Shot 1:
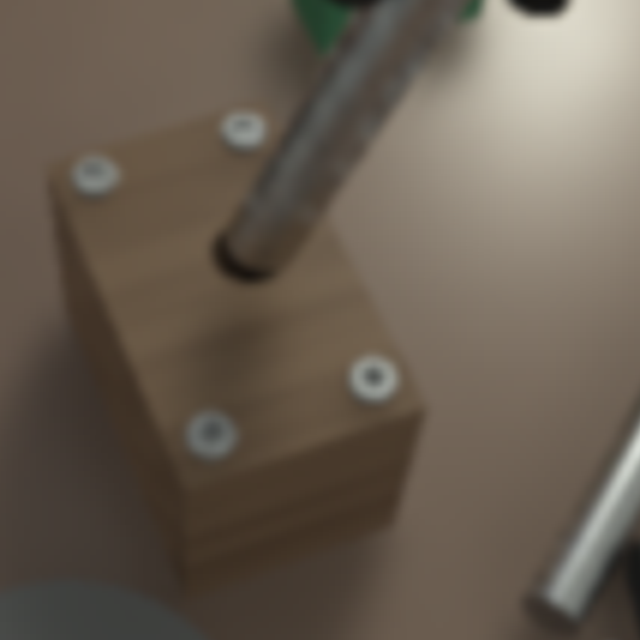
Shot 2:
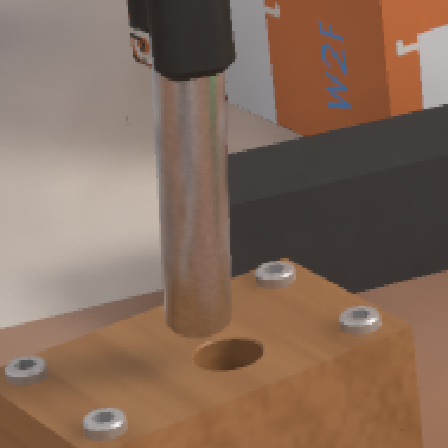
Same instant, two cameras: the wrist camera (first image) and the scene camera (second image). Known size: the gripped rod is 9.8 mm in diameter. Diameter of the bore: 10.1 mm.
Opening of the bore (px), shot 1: (249, 251)
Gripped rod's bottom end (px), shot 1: (261, 241)
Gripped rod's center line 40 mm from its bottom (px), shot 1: (389, 38)
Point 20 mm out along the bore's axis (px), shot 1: (254, 157)
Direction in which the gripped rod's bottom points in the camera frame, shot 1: [-0.32, 0.37, 0.87]
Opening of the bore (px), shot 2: (228, 353)
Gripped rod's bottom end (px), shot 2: (198, 314)
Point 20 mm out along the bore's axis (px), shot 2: (213, 228)
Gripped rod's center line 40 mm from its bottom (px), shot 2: (189, 99)
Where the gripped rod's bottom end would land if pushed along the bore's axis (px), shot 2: (203, 362)
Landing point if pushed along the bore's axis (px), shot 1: (259, 274)
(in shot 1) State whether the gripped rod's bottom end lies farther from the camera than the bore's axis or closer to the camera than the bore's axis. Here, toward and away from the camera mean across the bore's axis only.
Closer
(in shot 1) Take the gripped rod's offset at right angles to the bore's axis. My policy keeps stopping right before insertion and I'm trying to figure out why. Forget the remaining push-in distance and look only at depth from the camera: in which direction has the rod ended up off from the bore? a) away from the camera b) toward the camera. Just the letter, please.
b
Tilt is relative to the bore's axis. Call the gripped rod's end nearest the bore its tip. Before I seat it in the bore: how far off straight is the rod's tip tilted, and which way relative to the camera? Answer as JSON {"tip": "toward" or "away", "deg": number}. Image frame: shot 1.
{"tip": "toward", "deg": 1.8}
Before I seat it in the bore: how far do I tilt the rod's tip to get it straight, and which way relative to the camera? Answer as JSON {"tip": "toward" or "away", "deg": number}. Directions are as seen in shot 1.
{"tip": "away", "deg": 1.8}
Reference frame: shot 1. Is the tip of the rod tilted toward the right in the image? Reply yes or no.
no
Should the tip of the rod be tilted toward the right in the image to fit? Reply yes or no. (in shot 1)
yes
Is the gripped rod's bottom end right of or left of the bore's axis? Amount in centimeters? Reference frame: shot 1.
Right, 0.15 cm
